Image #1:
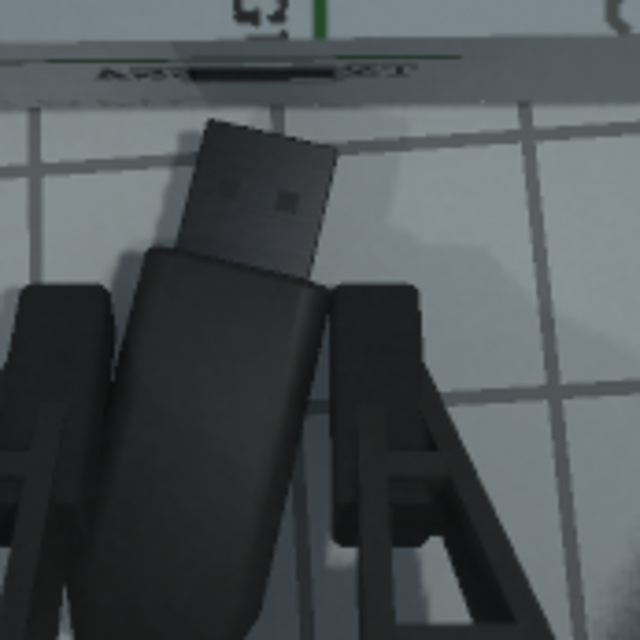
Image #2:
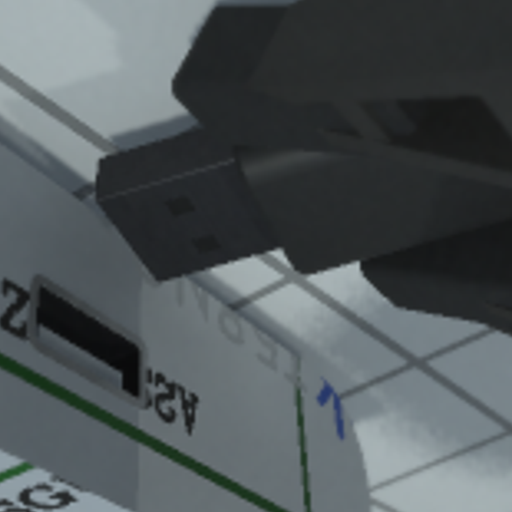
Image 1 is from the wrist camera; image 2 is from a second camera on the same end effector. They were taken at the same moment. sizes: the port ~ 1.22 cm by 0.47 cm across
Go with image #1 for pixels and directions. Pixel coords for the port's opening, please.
(261, 74)
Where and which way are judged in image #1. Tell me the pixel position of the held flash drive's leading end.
(273, 136)
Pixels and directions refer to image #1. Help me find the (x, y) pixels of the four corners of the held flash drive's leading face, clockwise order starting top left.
(206, 117), (339, 147), (338, 155), (210, 125)
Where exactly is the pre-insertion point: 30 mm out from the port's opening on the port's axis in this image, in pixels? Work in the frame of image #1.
(258, 450)
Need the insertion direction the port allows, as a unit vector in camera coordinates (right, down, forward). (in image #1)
[0.00, -0.97, 0.25]
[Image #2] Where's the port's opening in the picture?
(90, 343)
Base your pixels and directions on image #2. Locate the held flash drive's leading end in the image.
(127, 222)
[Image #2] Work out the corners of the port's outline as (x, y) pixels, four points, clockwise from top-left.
(38, 283), (141, 347), (140, 400), (33, 339)
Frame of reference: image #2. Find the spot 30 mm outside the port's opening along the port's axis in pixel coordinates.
(432, 192)
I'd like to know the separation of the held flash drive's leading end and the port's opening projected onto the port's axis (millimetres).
3 mm
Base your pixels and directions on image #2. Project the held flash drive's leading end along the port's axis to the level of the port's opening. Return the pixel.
(93, 238)
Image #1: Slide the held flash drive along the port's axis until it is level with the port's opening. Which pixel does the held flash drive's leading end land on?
(273, 98)
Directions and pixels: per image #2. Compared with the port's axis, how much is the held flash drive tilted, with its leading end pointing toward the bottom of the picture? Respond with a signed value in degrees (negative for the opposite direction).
-8
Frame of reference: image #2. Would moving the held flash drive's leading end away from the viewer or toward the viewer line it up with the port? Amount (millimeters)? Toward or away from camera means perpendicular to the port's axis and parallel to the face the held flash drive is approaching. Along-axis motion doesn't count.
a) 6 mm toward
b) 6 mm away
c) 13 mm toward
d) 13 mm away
a
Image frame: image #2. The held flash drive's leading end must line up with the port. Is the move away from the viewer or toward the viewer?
toward
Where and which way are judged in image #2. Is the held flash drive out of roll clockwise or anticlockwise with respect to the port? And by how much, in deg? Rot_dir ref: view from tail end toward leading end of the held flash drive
clockwise, 3 degrees
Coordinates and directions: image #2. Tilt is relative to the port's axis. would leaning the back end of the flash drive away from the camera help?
no
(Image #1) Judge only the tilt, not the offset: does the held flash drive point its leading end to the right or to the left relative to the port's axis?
right
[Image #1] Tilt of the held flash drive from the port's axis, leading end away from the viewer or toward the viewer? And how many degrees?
toward, 1 degree
